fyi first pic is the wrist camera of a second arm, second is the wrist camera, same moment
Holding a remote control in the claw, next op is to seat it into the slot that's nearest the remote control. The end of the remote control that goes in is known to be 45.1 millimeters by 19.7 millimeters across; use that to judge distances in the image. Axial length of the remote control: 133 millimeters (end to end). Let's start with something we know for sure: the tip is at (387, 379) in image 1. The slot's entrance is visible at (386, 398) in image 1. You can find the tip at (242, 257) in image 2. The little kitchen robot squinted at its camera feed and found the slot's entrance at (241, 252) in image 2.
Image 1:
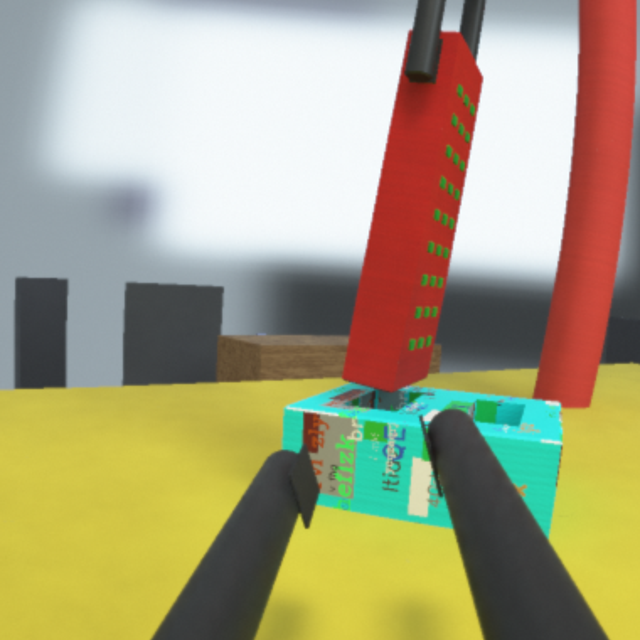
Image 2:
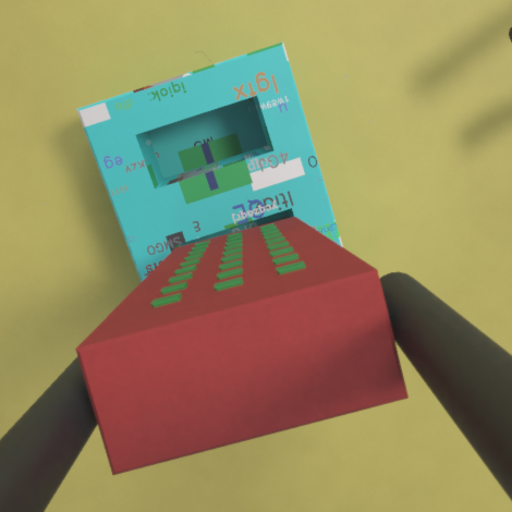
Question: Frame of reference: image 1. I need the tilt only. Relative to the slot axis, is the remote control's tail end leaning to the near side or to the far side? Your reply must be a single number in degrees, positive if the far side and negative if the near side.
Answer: -3
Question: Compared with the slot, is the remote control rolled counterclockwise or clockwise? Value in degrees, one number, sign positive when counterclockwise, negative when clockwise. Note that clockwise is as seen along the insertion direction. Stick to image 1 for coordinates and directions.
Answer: -3
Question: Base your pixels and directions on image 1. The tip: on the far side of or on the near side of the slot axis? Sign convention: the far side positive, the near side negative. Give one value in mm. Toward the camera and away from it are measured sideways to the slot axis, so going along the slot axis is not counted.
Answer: 0.0
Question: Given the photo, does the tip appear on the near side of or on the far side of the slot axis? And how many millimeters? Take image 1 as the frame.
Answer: 0.0 mm
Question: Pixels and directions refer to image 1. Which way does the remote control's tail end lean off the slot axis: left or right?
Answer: Right
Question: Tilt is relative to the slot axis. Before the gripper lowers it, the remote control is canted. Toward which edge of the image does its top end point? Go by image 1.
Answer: Right
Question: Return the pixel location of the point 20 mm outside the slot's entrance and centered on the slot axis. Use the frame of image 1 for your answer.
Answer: (390, 348)
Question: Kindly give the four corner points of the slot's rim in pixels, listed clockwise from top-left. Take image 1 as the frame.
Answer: (341, 404), (378, 388), (425, 393), (396, 412)
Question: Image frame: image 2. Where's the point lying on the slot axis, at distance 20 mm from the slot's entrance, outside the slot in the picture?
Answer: (243, 266)
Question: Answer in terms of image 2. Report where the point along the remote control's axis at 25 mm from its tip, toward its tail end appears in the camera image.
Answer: (242, 267)
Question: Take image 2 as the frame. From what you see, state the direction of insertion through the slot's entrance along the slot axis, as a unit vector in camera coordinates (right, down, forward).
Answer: [-0.05, -0.21, 0.98]
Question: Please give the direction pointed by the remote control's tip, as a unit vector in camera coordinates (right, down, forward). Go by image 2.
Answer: [-0.02, -0.08, 1.00]
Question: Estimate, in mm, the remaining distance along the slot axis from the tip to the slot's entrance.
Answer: 7.6 mm
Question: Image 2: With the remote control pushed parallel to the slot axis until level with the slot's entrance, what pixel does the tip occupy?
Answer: (241, 252)
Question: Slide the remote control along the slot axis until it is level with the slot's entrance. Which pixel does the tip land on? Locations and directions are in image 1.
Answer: (386, 398)
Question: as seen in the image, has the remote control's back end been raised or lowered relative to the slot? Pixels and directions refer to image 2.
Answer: it's been raised.
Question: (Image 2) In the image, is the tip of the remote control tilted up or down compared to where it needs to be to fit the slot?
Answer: down
